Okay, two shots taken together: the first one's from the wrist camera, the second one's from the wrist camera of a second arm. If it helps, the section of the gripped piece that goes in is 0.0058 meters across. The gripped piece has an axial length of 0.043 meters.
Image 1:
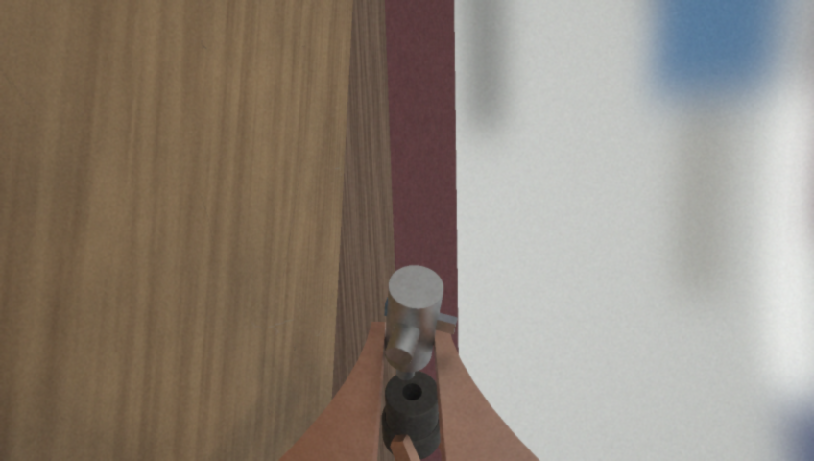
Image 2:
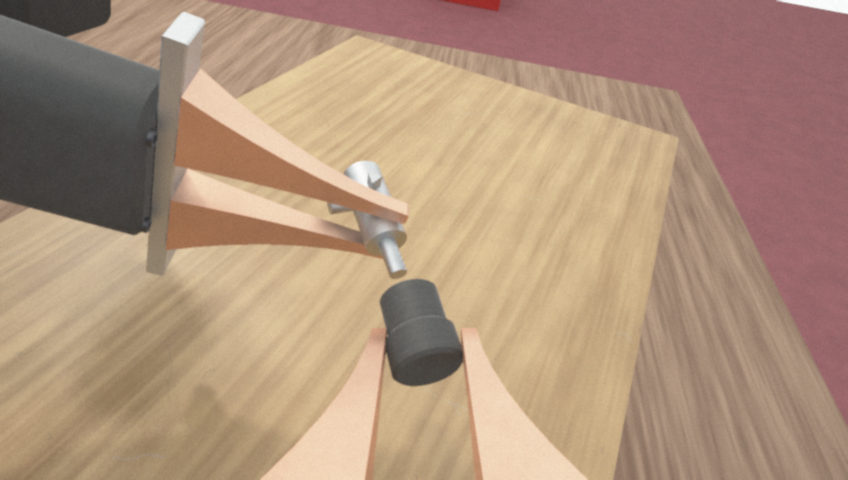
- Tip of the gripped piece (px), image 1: (405, 372)
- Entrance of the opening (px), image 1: (412, 391)
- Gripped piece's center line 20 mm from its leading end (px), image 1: (409, 336)
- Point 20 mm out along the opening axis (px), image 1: (412, 351)
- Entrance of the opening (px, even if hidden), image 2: (408, 295)
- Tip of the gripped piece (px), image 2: (398, 274)
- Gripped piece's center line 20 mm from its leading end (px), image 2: (379, 224)
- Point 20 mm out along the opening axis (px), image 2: (393, 245)
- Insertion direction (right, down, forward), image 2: [0.25, 0.75, -0.61]
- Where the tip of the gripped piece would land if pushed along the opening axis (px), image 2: (405, 300)
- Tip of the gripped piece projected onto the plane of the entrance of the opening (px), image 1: (405, 391)

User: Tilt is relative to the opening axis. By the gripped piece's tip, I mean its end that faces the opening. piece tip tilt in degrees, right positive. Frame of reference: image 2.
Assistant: 4

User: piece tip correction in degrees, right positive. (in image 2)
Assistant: -4

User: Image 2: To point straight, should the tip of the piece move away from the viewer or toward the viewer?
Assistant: toward

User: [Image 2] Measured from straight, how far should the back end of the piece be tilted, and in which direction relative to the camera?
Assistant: 7°, away from the camera

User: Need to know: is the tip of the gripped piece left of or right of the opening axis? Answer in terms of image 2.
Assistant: Left

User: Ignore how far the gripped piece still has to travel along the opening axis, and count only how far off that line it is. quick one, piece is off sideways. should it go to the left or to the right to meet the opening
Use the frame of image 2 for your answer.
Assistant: to the right

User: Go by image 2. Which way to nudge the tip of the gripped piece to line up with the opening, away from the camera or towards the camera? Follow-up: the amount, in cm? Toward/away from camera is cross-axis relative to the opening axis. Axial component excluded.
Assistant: 0.20 cm towards

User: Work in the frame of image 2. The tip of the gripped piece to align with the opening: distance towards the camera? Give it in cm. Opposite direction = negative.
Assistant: 0.20

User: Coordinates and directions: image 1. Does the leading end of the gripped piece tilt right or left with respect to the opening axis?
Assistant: Left

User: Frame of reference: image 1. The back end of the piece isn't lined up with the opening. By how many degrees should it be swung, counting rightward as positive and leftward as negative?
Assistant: -4°
